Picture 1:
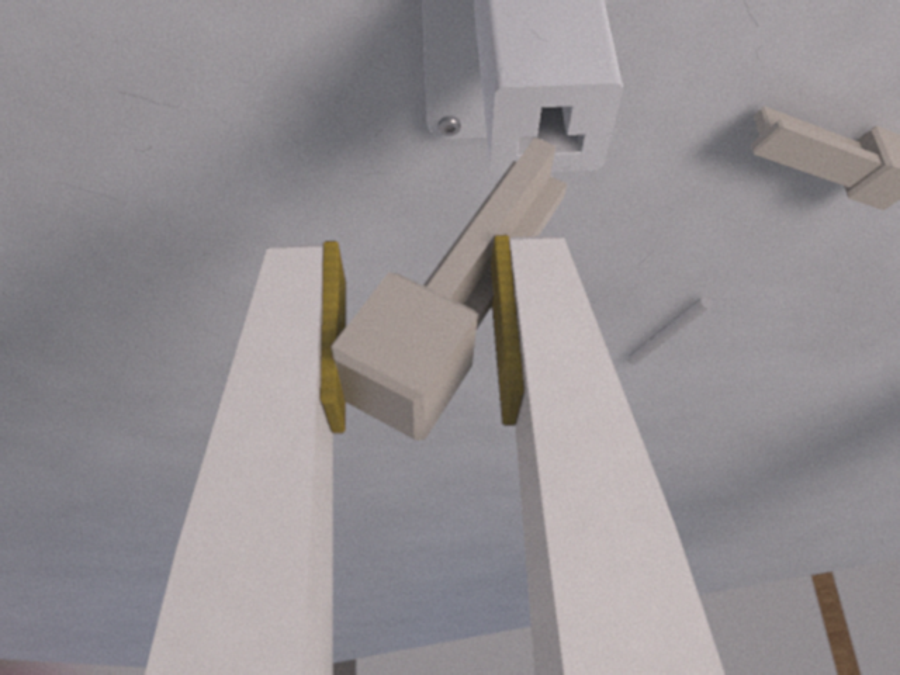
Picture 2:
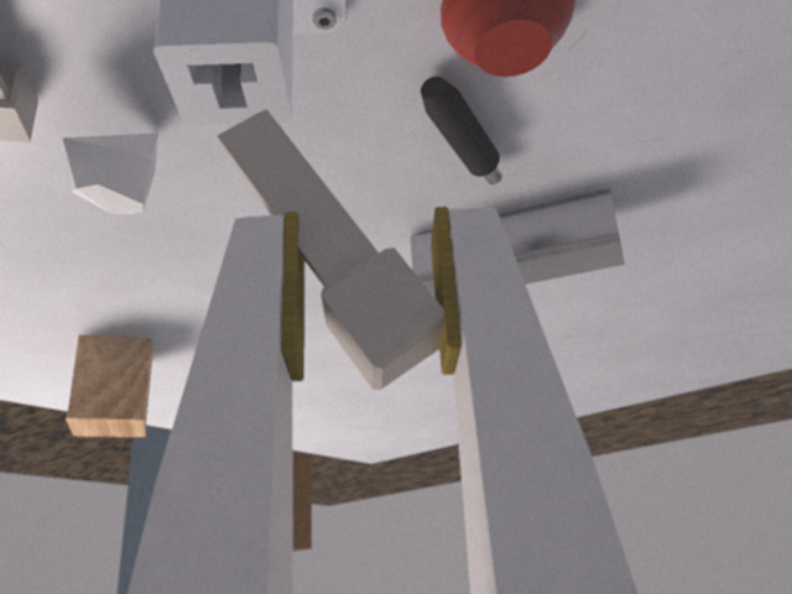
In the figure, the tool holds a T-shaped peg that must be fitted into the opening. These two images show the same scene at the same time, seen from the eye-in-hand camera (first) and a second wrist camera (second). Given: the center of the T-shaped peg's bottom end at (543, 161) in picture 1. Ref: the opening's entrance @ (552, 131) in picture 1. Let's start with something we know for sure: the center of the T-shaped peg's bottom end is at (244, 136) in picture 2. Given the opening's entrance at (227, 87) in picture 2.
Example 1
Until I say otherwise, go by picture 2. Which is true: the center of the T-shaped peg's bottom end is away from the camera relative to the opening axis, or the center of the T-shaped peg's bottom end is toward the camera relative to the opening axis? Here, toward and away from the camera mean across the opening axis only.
Away
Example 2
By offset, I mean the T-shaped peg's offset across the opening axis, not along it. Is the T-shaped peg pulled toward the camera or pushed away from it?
pushed
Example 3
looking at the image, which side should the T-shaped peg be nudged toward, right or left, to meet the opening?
left
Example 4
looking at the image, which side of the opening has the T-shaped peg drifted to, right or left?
right
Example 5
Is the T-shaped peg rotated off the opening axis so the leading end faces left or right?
Left
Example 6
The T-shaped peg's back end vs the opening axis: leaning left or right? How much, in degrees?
Right, 33°
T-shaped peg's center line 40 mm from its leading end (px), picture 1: (414, 346)
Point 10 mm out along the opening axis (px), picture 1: (559, 177)
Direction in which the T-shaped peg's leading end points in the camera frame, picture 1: [0.50, -0.74, 0.46]
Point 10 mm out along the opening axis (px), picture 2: (224, 133)
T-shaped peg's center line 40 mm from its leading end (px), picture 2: (376, 310)
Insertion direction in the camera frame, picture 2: [-0.05, -0.91, 0.41]
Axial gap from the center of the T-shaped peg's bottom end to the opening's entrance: 8.9 mm
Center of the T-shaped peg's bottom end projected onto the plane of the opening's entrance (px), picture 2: (246, 96)
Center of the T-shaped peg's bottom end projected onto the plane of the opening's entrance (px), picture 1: (537, 120)
